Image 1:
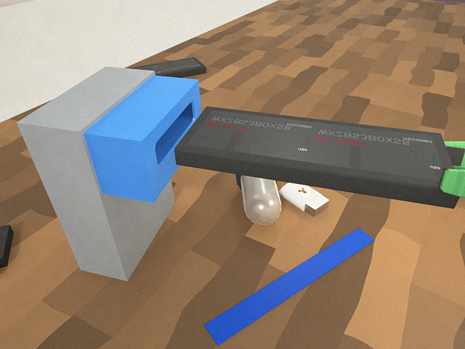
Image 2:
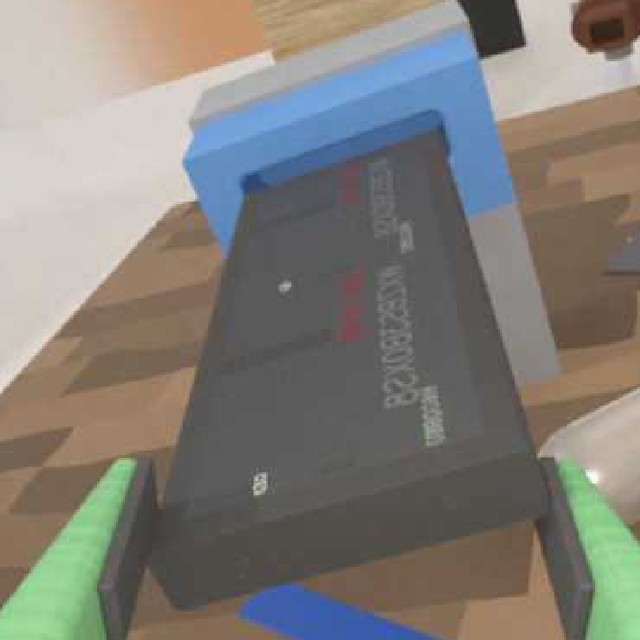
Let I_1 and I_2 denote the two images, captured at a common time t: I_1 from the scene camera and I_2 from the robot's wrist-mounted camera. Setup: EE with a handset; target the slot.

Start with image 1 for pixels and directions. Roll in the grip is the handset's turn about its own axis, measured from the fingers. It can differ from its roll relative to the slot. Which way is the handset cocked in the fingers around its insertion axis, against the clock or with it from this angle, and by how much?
Against the clock, 19°
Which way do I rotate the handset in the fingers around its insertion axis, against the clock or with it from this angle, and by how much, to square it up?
With the clock, 19°
